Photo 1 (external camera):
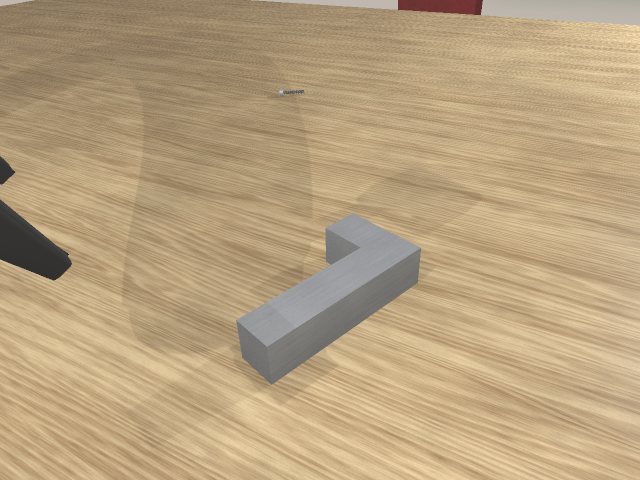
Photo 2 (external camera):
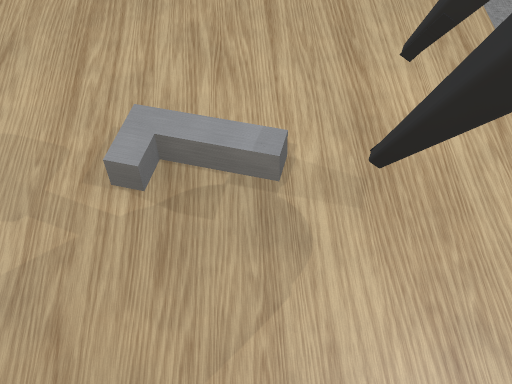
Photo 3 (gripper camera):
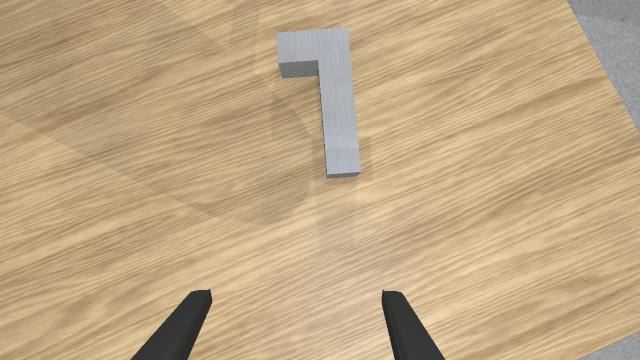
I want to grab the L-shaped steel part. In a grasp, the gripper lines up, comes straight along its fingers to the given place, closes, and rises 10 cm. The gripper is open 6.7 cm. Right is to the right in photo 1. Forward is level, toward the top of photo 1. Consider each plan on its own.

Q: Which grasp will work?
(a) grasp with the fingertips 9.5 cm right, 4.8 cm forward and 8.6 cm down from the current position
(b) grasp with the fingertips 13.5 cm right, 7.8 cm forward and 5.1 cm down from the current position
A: (a)

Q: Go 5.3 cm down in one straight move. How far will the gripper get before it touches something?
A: All the way

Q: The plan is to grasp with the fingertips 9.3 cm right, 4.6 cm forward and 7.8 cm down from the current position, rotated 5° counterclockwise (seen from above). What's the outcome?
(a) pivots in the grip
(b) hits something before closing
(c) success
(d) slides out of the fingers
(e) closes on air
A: c

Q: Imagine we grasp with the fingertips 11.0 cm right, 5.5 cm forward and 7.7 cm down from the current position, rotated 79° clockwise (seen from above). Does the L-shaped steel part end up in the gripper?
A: No.

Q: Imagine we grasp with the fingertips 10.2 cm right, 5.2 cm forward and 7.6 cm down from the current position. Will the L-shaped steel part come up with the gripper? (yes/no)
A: yes

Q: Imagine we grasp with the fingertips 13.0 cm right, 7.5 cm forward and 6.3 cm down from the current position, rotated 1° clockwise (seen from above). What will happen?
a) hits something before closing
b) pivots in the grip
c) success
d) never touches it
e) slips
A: d

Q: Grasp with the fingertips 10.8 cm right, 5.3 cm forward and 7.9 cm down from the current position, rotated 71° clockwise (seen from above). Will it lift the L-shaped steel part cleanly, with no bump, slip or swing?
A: No.

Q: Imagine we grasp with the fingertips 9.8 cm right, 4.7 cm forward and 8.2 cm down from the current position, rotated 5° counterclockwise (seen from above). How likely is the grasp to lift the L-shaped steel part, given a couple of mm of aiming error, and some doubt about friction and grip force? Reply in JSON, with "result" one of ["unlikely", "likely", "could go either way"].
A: {"result": "likely"}

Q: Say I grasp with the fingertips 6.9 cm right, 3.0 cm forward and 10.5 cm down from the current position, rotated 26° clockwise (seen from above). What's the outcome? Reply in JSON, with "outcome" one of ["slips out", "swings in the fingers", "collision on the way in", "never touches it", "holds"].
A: {"outcome": "collision on the way in"}
